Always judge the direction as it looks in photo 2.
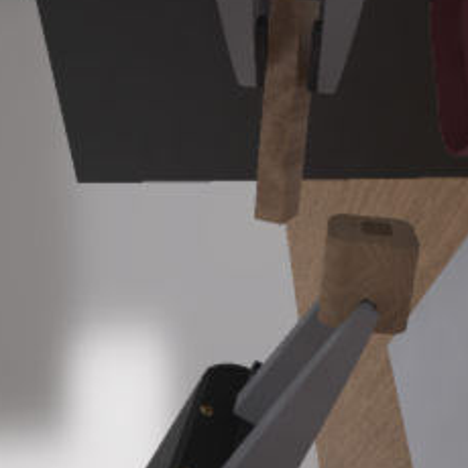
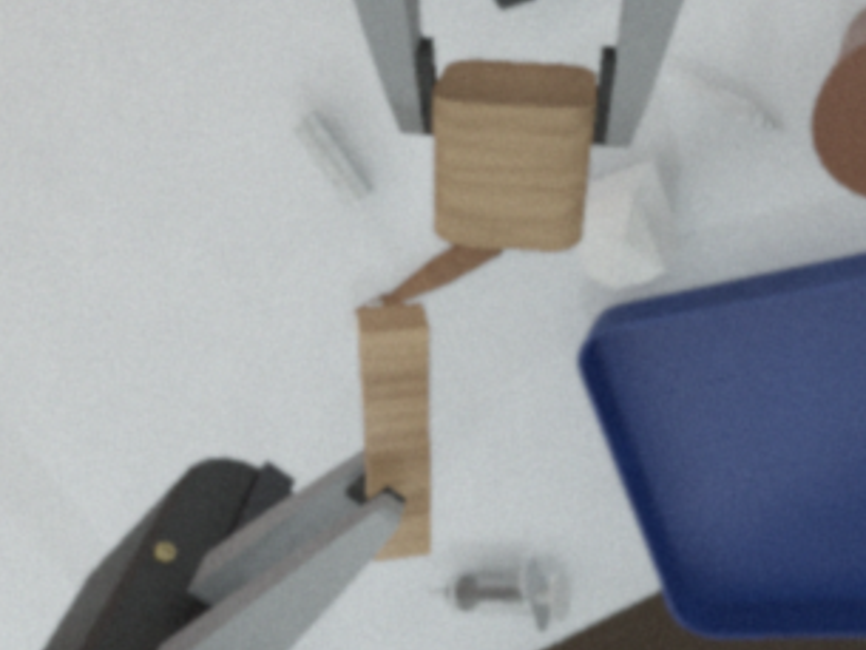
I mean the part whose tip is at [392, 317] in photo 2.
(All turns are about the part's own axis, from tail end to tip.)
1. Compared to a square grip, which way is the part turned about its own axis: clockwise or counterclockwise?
counterclockwise

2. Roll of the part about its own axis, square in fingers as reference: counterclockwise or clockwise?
counterclockwise
